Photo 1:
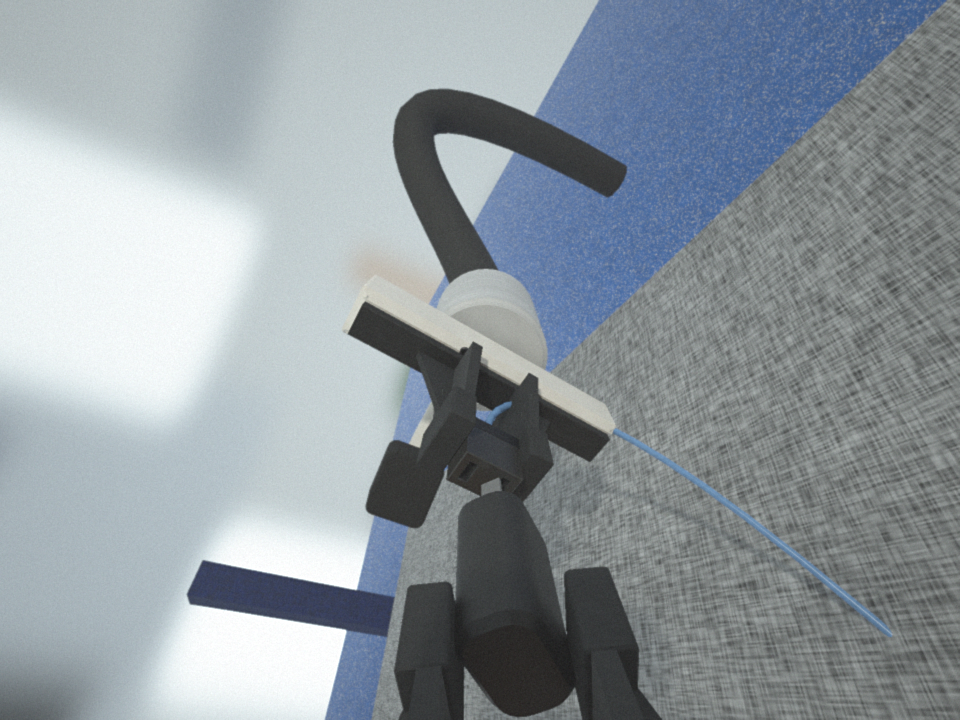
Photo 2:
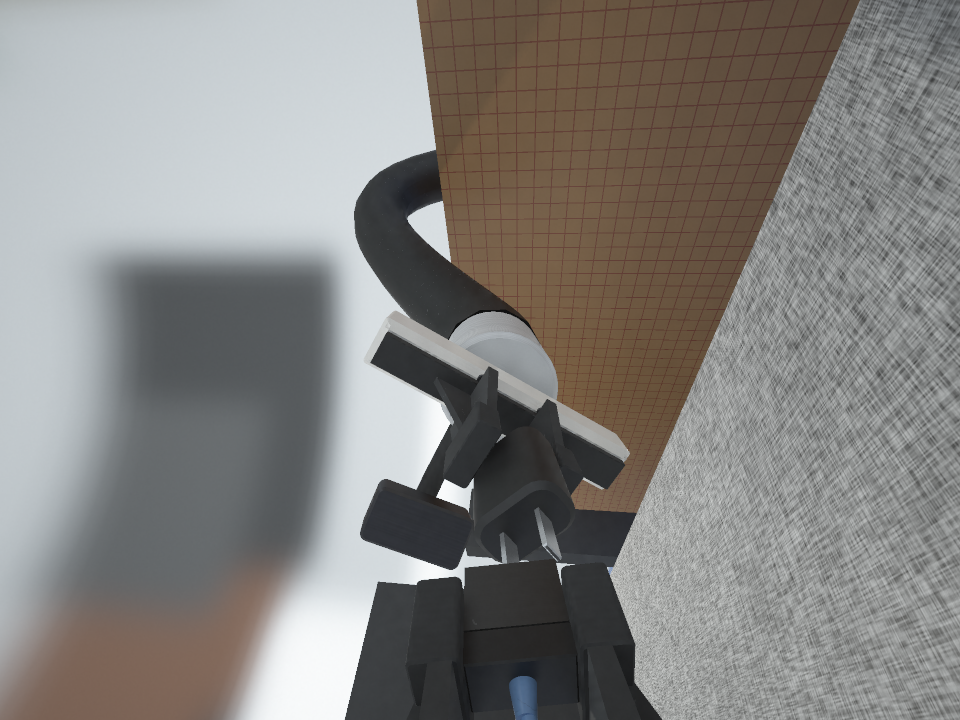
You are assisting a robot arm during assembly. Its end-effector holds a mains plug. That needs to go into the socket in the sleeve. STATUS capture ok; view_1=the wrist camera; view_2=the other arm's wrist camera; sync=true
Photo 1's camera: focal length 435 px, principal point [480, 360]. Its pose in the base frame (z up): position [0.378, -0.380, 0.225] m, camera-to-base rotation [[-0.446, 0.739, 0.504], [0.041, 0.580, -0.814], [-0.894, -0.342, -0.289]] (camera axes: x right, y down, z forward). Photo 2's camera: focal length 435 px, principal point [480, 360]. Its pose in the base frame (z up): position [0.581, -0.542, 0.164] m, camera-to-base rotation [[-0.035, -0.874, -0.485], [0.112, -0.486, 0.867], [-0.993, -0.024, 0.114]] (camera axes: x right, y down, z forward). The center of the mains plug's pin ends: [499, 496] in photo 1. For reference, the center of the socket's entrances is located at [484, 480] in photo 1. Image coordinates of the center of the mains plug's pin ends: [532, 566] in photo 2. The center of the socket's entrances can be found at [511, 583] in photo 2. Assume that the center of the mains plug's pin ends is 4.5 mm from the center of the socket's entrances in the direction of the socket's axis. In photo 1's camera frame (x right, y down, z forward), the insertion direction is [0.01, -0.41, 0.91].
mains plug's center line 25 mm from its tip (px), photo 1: [505, 554]
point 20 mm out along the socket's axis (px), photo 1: [484, 525]
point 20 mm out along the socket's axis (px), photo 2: [505, 526]
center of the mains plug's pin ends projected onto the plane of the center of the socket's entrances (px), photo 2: [535, 580]
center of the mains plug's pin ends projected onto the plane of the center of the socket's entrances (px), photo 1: [498, 487]
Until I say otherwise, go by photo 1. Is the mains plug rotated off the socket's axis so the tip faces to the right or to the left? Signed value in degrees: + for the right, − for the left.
-2
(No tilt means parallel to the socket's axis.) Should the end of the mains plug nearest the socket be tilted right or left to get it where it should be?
right
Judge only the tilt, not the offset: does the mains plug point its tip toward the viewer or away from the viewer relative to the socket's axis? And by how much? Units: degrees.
4° away
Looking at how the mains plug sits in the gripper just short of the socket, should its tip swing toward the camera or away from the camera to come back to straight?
Its tip should swing 4° toward the camera.
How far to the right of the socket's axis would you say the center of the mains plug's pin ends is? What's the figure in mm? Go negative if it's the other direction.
5
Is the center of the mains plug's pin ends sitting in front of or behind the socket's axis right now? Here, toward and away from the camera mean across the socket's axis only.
behind
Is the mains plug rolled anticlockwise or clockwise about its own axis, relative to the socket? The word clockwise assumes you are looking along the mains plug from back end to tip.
clockwise
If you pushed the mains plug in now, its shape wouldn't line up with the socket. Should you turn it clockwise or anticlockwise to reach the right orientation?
Turn it anticlockwise.
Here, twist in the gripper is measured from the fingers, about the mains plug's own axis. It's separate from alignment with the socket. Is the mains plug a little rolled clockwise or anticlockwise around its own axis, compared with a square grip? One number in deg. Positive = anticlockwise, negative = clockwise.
20
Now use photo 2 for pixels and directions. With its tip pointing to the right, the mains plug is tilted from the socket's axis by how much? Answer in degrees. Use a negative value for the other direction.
1
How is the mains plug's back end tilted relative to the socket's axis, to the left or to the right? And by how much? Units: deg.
1° left
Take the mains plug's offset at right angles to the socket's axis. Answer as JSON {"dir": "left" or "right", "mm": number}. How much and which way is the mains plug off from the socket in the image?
{"dir": "right", "mm": 6}
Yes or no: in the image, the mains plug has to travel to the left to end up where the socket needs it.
Yes
